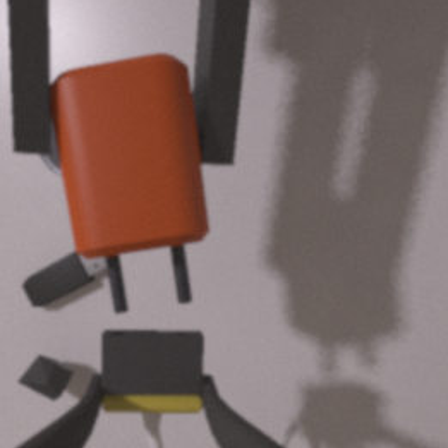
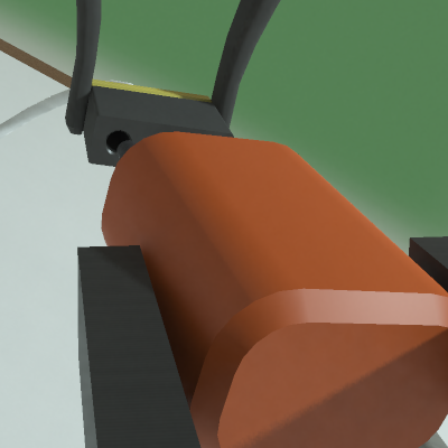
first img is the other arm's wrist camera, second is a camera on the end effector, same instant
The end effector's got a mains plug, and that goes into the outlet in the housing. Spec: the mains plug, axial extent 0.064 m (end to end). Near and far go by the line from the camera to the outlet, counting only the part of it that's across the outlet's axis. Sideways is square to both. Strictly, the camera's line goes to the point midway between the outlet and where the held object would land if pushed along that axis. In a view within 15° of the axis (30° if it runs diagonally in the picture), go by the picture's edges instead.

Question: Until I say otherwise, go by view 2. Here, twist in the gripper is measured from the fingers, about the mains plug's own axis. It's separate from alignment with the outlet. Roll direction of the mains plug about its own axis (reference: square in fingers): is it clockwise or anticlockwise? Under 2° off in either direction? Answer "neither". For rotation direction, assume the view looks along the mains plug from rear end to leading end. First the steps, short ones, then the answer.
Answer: Across its leading end, its midline runs from [167, 162] to [172, 143]
Square in the fingers, that would run from [169, 162] to [170, 143]
So it's rolled about 12° clockwise
Answer: clockwise

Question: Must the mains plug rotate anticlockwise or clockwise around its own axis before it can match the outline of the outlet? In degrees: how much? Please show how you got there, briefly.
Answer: Across its leading end, its midline runs from [167, 162] to [172, 143]
Matched to the outlet, that would run from [168, 162] to [172, 143]
So it's rolled about 2° clockwise
Answer: anticlockwise, 2°

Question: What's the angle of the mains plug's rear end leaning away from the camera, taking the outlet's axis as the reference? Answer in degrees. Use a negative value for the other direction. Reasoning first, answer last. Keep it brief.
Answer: If it were straight, the mains plug would be seen about 28° from end-on
It's seen about 34° from end-on
Its rear end leans 34 - 28 = 6° further from the camera, so its leading end points nearer to the camera
Answer: +6

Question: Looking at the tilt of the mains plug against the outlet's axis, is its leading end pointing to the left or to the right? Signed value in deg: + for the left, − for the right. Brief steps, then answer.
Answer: Leading end at [170, 153]
50 mm back along its center line: [290, 317]
If it were straight, that would be at [237, 314]
The difference has a component of 48.4 px to the right
At about 7.22 px/mm, that's 48.4 / 7.22 = 6.7 mm
Its rear end leans asin(6.7 / 50) = 8° that way, so its leading end points to the left
Answer: +8

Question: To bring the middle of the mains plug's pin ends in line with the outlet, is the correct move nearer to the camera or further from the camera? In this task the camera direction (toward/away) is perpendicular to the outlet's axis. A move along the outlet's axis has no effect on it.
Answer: further

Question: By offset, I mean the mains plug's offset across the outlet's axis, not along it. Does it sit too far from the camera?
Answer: No.
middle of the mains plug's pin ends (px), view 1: [153, 307]
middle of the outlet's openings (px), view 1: [152, 333]
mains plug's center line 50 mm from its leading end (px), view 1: [125, 131]
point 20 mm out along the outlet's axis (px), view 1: [153, 267]
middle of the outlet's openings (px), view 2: [161, 148]
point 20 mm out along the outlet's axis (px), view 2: [179, 194]
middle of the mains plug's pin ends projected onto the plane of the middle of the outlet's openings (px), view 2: [163, 136]
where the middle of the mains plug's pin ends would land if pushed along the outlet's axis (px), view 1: [153, 335]

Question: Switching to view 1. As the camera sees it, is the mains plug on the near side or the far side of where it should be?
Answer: the near side

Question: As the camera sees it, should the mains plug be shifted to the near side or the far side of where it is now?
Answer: the far side
